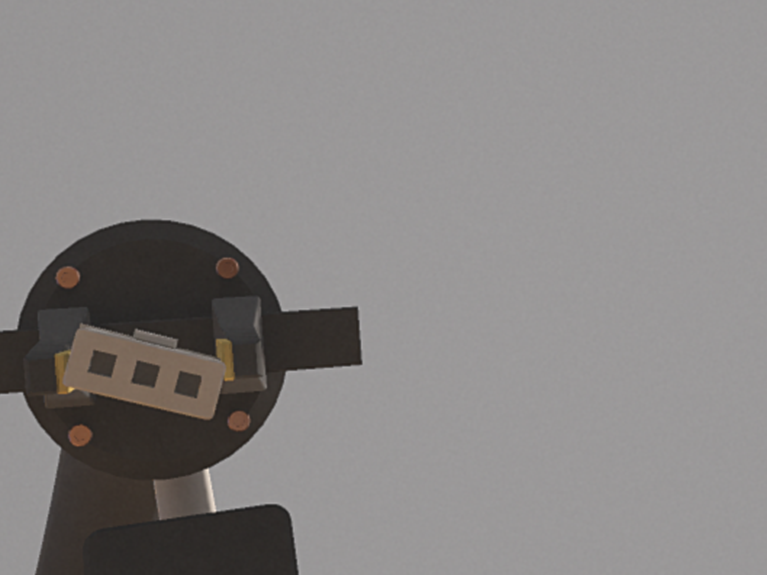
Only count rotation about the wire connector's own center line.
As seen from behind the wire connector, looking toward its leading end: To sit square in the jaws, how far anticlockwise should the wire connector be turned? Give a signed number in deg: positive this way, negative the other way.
-19
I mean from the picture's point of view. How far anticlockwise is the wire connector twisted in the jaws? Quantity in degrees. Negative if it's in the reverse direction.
-19
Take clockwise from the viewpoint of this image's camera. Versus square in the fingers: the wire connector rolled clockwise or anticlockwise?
clockwise
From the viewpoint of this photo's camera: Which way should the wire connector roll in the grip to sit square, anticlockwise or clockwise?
anticlockwise
